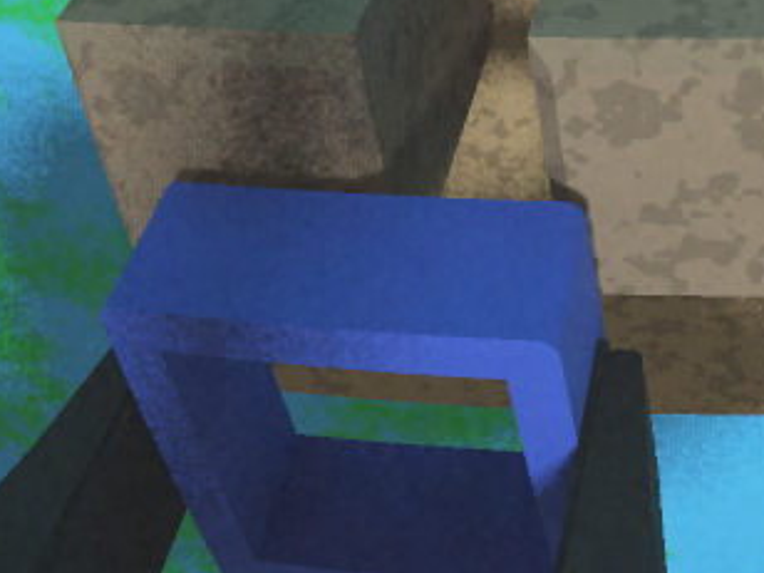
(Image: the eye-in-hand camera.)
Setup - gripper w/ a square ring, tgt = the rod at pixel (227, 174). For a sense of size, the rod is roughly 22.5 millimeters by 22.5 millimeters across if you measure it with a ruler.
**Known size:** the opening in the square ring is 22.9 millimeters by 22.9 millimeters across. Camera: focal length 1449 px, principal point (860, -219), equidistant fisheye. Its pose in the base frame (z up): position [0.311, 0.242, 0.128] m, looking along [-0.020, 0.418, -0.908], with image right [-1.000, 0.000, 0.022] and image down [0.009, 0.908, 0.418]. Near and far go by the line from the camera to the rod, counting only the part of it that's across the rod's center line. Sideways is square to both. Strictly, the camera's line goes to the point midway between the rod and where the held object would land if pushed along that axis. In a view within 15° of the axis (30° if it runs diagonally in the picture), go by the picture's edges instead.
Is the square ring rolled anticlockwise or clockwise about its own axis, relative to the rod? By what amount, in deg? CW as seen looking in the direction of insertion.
0 deg
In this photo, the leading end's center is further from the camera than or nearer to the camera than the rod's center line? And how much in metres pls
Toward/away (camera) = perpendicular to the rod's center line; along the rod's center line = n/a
Further, 0.0074 m
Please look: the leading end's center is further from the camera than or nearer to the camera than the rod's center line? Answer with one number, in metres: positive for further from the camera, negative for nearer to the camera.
0.0074
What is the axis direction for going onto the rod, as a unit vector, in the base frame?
[0.00, 0.00, -1.00]
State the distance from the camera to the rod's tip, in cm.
10.4 cm
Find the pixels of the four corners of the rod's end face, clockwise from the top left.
(70, 54), (327, 67), (382, 284), (144, 264)
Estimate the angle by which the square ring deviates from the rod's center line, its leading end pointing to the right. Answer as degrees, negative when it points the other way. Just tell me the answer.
0
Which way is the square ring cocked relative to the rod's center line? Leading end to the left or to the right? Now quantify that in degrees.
0 deg
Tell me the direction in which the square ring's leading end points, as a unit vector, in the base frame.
[0.00, 0.00, -1.00]
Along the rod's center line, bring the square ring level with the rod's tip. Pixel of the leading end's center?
(411, 328)
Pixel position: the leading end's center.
(405, 346)
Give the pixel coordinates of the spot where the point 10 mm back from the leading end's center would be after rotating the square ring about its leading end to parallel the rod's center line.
(374, 451)
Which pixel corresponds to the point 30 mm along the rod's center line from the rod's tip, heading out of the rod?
(68, 512)
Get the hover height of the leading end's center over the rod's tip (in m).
0.0019 m
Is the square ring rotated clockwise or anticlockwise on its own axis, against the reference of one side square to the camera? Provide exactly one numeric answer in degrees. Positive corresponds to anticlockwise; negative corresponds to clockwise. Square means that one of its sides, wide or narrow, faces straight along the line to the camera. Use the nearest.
22
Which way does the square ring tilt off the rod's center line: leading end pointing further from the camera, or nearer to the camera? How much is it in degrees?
0 deg
